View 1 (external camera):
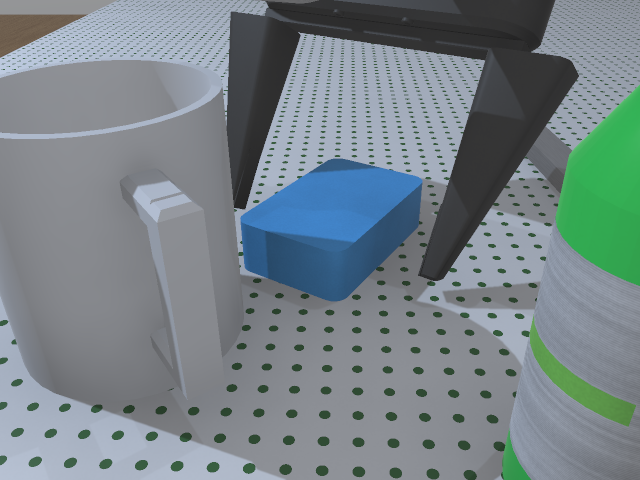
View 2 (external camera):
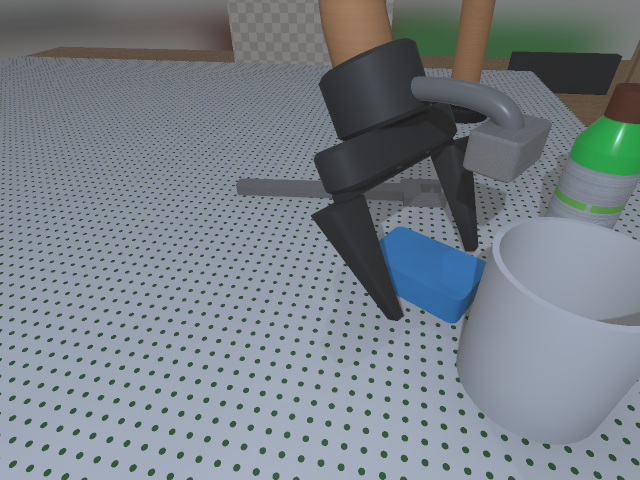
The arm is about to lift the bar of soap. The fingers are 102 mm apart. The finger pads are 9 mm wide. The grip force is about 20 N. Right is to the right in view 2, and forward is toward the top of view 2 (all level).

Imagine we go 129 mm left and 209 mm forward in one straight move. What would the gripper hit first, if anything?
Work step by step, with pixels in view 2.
Path of the gripper's tip: (437, 280) to (290, 165)
Height above the table: 9 mm to 9 mm
After 108 mm, a finger hits the wrench at (388, 191).
Answer: The wrench
